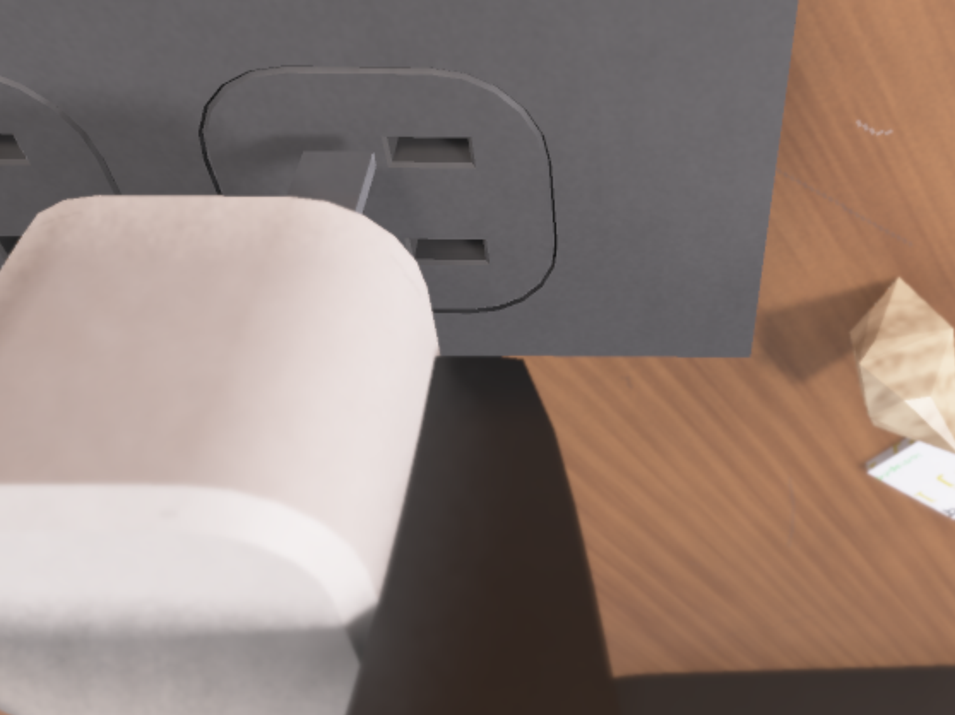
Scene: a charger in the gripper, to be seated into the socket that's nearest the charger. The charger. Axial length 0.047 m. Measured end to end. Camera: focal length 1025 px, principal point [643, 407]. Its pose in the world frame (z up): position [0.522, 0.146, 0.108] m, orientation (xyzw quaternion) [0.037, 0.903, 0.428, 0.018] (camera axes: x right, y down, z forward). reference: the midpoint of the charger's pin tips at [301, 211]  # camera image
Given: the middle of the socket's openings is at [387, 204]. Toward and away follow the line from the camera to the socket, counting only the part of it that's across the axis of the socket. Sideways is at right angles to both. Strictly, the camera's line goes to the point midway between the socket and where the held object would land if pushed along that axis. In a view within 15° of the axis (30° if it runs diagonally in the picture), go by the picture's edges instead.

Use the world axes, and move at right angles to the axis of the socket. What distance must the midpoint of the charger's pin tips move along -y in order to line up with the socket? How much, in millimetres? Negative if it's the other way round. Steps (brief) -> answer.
Move right ≈ 7.5 mm, along [-0.88, 0.48, 0.00]
Move farther from the camera ≈ -0.7 mm, along [0.48, 0.88, 0.00]
y: 7.5 × 0.48 + -0.7 × 0.88 = 3.0 mm
So: -3.0

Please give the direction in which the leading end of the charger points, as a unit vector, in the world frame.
[0.01, 0.04, -1.00]

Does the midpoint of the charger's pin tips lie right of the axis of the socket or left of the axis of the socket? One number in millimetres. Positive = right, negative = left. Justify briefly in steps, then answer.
Leading end at [301, 211], socket at [387, 204]
Gap along the axis ≈ 4.1 mm
Pushed straight in, it lands at [310, 184]
Its miss has a component of 80.0 px left
Scale that way ≈ 10.61 px/mm
Offset = 80.0 / 10.61 = 7.5 mm
So: -7.5

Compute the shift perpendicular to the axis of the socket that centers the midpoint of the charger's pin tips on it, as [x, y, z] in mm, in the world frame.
[-6.9, 3.0, 0.0]

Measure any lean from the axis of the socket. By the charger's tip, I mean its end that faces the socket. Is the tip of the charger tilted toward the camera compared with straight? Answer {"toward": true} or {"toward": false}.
{"toward": false}

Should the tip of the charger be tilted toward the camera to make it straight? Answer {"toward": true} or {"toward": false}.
{"toward": true}

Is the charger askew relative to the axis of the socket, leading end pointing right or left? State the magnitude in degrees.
1 deg right

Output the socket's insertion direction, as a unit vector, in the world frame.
[0.00, 0.00, -1.00]
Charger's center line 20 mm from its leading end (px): [247, 360]
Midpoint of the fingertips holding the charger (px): [254, 371]
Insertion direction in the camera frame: [0.00, -0.77, 0.63]
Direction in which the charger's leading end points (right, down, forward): [0.00, -0.75, 0.67]
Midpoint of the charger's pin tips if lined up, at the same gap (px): [381, 231]
